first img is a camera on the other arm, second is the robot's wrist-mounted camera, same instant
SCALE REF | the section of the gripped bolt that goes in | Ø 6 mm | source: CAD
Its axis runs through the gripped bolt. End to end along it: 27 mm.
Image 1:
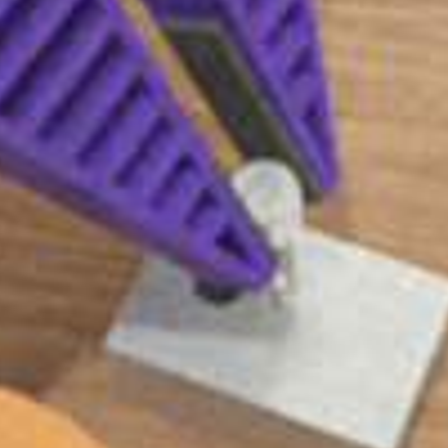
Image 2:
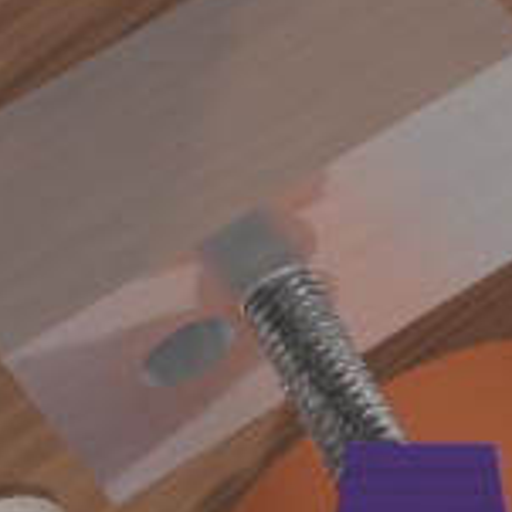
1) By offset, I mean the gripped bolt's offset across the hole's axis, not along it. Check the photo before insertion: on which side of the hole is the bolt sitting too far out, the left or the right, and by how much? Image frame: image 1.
The right, 7.9 mm
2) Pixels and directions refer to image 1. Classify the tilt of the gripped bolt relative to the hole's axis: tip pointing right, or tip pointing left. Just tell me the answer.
Right
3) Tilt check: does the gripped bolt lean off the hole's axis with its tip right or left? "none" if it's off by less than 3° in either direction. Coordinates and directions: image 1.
Right
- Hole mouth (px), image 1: (218, 282)
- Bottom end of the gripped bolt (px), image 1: (276, 287)
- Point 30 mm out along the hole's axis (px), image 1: (218, 166)
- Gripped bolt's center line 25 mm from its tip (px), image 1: (262, 199)
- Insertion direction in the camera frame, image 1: [-0.03, 0.41, 0.91]
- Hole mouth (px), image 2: (187, 353)
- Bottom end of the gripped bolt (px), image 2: (276, 288)
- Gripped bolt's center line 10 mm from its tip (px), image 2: (339, 404)
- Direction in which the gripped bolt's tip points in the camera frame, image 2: [-0.46, -0.78, 0.43]
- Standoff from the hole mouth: 0.4 mm
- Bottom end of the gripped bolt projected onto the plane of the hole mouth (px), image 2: (273, 284)
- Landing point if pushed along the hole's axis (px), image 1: (276, 288)
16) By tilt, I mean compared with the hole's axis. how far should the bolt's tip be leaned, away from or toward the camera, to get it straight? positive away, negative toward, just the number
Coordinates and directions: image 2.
+4°
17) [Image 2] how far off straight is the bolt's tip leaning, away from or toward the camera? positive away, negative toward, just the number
-4°
